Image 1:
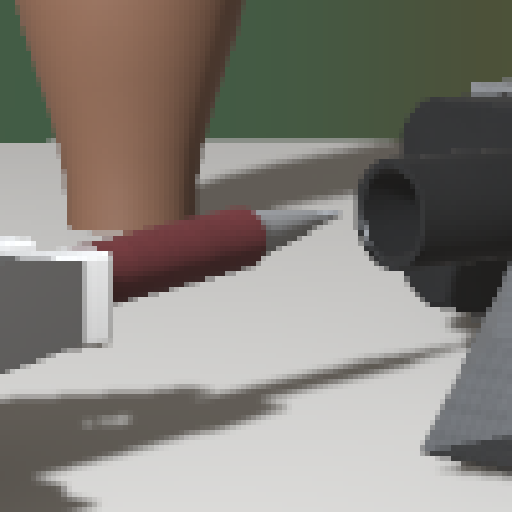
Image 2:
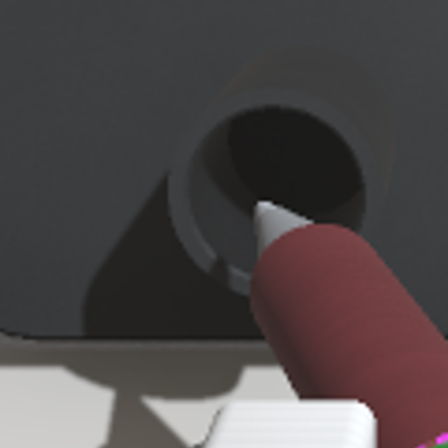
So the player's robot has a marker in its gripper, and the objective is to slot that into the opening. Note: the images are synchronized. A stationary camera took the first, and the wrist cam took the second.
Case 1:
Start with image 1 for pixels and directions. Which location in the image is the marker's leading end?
[339, 212]

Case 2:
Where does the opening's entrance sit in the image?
[390, 214]

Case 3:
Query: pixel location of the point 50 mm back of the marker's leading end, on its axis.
[163, 257]

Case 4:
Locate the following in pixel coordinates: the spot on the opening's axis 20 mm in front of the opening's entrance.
[305, 223]

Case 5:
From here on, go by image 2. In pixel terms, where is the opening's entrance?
[275, 196]

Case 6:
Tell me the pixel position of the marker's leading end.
[262, 206]

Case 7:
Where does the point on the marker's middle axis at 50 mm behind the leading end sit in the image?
[371, 371]

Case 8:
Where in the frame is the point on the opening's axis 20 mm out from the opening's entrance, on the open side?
[254, 236]

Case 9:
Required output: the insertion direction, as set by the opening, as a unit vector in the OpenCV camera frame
[-0.01, -0.31, 0.95]

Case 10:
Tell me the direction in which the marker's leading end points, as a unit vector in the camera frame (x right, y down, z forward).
[-0.28, -0.36, 0.89]

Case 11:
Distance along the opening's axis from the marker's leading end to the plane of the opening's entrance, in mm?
12 mm

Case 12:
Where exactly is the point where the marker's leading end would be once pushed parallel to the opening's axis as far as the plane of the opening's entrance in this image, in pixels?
[274, 183]

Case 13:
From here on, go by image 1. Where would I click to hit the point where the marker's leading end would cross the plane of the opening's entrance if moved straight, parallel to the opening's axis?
[389, 208]

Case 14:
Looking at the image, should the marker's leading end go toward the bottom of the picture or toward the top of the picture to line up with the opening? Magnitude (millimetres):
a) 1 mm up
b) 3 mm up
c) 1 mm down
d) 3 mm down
c

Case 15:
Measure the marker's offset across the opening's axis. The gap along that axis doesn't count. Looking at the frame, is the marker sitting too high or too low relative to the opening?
Too high

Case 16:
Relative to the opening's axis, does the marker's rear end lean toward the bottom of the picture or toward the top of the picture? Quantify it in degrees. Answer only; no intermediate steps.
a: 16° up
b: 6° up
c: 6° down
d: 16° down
c

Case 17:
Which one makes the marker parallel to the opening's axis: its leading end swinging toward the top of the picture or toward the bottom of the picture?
down

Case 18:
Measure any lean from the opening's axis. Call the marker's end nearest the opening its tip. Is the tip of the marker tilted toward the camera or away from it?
away

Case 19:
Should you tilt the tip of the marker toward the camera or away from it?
toward
